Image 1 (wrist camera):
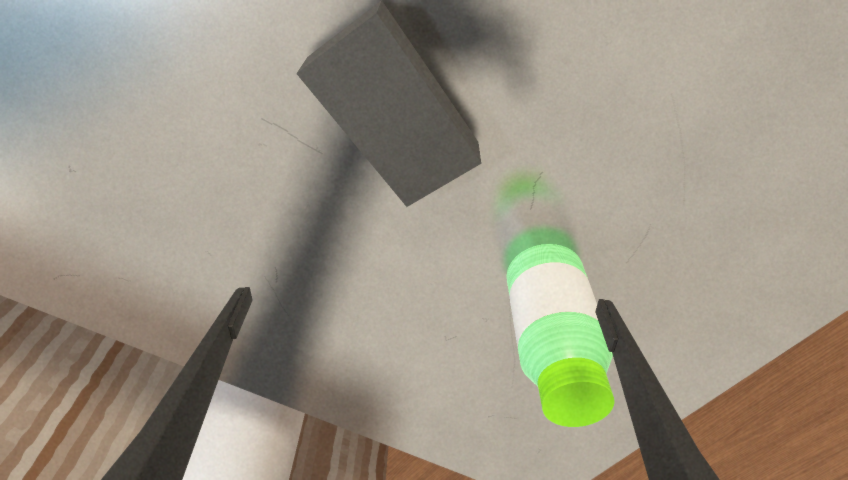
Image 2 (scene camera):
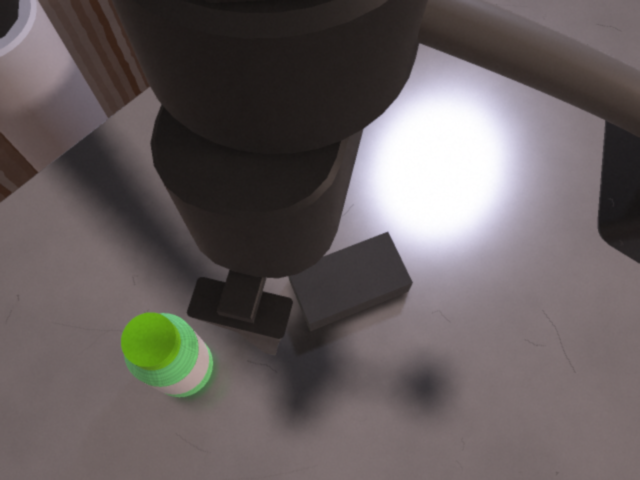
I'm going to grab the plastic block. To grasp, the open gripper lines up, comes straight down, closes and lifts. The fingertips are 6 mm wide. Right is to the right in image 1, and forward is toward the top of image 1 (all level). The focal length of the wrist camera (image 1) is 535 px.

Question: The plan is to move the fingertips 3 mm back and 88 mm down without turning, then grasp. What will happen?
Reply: It slips out as the fingers close.

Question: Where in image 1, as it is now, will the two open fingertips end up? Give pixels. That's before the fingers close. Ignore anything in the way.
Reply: (309, 167) and (548, 175)

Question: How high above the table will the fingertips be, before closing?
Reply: 5 mm

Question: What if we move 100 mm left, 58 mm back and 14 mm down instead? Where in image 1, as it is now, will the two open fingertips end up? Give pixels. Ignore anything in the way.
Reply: (36, 376) and (304, 385)

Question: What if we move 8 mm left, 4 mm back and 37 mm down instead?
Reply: (260, 233) and (547, 243)
